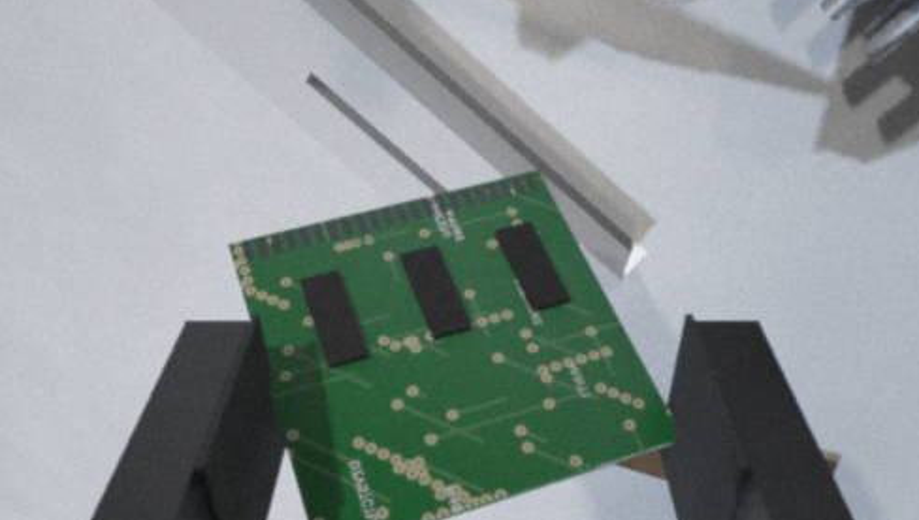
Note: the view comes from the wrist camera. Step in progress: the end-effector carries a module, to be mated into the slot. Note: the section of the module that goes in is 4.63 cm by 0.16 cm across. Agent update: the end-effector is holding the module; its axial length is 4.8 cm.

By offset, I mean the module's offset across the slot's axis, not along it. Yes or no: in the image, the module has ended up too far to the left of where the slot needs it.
No

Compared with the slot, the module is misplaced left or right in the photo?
Right

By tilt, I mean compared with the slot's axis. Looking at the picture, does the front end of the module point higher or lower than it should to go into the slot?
higher

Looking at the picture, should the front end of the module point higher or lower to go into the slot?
lower

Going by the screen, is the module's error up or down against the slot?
The error is up on the screen.

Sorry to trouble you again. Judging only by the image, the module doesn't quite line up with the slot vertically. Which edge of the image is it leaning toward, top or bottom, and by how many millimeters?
Top, 2 mm

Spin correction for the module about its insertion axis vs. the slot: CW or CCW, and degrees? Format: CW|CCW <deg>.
CW 35

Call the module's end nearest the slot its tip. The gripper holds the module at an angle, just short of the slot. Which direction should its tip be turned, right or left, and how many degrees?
Right, 34 degrees

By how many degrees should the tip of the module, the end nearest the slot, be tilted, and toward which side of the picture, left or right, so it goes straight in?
34° to the right
